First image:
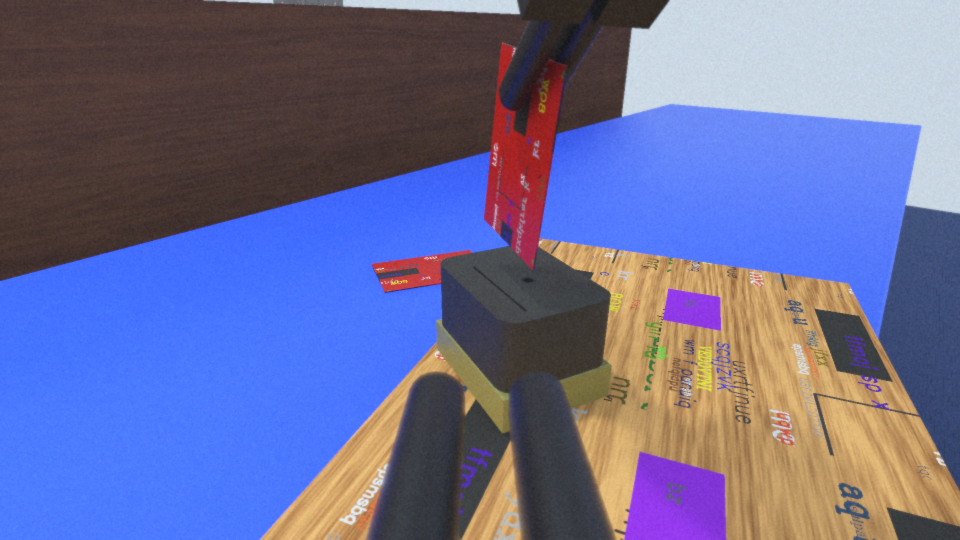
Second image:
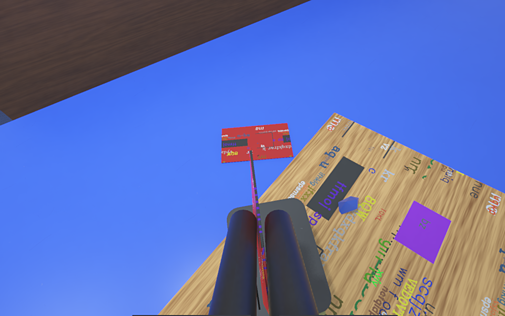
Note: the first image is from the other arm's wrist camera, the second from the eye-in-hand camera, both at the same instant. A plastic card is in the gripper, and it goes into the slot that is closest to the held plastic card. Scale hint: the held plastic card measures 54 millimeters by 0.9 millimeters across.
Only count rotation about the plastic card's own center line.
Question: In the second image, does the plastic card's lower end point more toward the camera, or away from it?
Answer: Away

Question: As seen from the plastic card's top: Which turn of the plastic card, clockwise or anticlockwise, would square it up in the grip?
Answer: Clockwise

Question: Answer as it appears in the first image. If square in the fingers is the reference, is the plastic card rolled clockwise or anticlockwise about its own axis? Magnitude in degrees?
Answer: 7° anticlockwise
